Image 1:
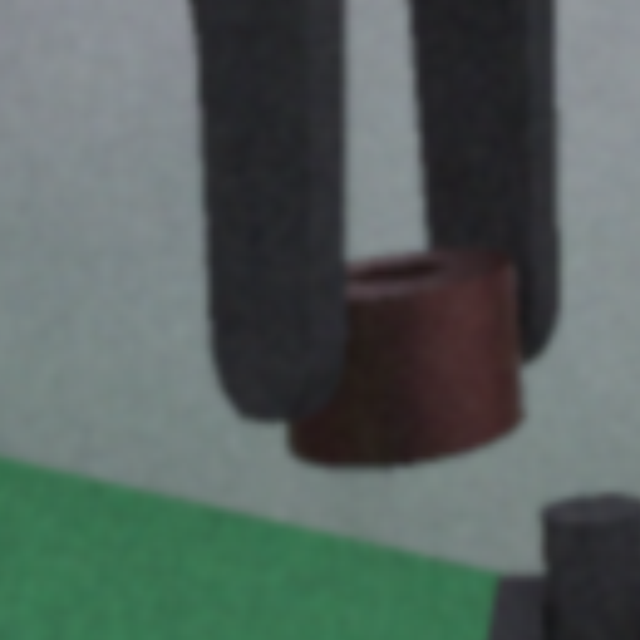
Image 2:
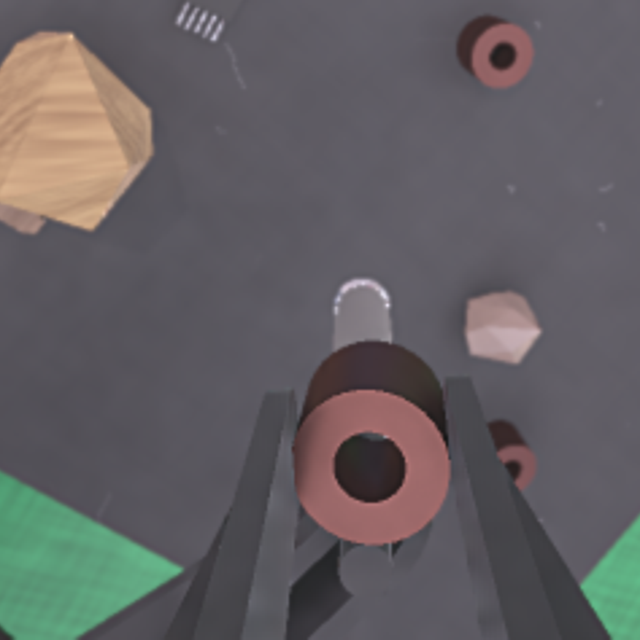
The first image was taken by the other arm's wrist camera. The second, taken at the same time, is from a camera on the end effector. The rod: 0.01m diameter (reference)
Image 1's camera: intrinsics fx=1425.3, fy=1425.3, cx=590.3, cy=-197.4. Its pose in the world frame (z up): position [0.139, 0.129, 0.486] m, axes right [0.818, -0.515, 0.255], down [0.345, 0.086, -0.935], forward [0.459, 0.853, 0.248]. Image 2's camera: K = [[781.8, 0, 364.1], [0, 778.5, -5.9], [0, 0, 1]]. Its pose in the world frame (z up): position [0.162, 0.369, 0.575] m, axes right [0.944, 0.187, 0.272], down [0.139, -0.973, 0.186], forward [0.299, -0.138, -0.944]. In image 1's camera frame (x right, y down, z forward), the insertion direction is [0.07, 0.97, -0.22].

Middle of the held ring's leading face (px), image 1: x=407, y=431
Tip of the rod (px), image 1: x=594, y=507
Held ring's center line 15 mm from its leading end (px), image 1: x=396, y=287
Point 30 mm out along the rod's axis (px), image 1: x=572, y=166
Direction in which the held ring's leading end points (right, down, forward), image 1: [0.10, 0.99, -0.13]
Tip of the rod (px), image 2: x=365, y=571
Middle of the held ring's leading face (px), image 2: x=375, y=408
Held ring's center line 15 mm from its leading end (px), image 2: x=370, y=461
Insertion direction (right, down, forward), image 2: [-0.01, 0.00, 1.00]
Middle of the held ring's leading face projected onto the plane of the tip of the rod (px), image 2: x=374, y=399
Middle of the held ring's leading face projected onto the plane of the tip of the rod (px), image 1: x=409, y=461

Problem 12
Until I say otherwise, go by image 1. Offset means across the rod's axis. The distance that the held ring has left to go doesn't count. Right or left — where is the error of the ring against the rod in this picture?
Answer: Left

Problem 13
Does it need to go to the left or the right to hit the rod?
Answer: right

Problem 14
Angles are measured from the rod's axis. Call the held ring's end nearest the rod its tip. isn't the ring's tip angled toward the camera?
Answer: no

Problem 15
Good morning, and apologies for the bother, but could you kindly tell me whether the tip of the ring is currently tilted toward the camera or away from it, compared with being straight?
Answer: Away

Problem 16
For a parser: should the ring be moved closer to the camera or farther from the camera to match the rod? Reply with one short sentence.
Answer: It should be moved closer to the camera.

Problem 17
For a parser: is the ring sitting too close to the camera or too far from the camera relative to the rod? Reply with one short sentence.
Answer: It is too far from the camera.

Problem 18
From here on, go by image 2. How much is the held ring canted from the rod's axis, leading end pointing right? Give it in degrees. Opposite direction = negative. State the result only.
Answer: 5

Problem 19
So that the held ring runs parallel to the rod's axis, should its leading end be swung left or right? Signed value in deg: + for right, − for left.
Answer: -5

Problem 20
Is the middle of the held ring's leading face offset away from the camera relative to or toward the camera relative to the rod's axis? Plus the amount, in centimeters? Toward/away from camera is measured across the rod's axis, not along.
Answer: Toward, 3.19 cm

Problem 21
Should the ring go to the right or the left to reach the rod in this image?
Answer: The left

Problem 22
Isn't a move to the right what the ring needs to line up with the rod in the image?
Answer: No
